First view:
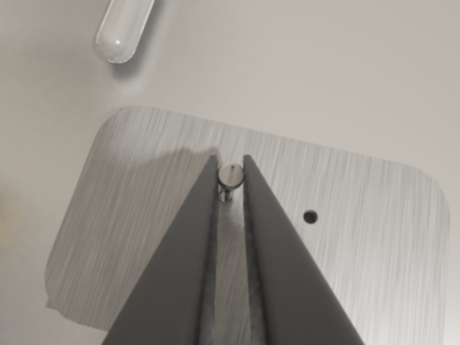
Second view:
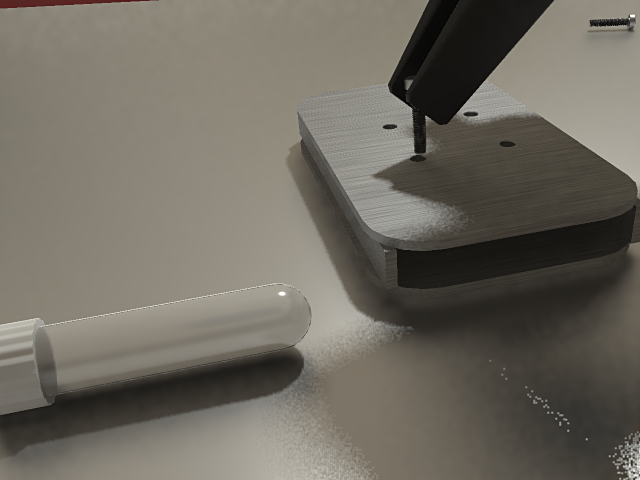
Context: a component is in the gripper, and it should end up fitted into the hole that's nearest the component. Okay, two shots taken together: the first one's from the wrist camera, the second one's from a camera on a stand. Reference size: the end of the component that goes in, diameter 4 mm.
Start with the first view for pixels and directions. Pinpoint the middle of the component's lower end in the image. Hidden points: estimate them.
[224, 197]

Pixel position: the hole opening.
[224, 196]

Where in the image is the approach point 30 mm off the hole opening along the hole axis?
[226, 163]

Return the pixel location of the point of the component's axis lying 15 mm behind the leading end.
[228, 182]

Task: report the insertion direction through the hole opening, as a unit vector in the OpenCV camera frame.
[-0.03, 0.34, 0.94]

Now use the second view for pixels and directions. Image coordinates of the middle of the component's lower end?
[420, 151]

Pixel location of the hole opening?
[418, 158]

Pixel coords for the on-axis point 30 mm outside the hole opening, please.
[416, 60]

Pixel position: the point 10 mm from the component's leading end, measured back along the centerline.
[419, 119]

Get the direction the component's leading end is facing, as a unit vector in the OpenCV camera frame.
[0.10, 0.89, 0.44]

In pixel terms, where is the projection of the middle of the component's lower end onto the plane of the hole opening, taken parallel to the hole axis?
[420, 157]

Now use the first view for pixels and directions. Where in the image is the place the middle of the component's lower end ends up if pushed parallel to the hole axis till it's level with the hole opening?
[224, 198]

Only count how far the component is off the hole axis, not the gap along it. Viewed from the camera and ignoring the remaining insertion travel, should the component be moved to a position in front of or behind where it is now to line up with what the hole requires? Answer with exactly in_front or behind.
behind

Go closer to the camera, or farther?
Farther.
